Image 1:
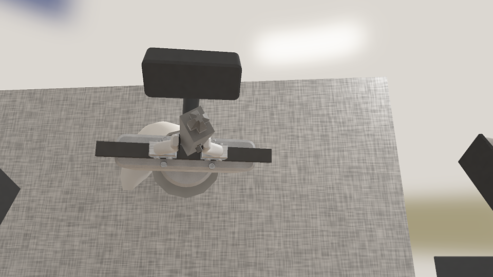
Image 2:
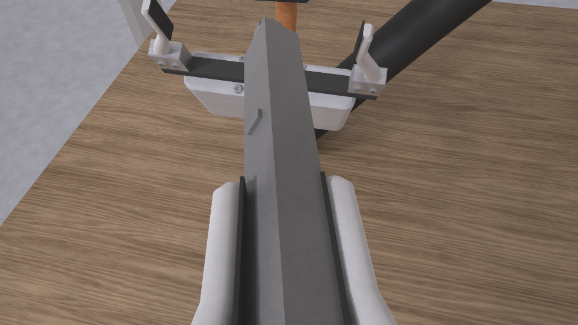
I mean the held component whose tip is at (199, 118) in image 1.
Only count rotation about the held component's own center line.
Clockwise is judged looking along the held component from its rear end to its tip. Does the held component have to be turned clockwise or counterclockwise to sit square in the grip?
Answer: counterclockwise

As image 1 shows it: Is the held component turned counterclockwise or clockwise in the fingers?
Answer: counterclockwise
